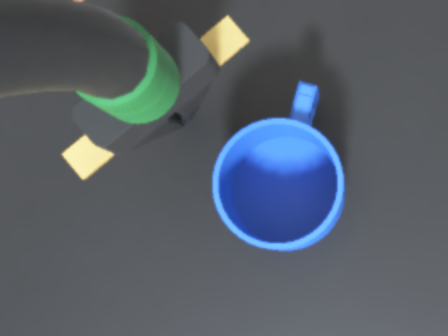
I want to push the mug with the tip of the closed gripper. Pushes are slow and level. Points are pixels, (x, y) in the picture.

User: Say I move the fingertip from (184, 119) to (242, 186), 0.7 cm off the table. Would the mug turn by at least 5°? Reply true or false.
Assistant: true
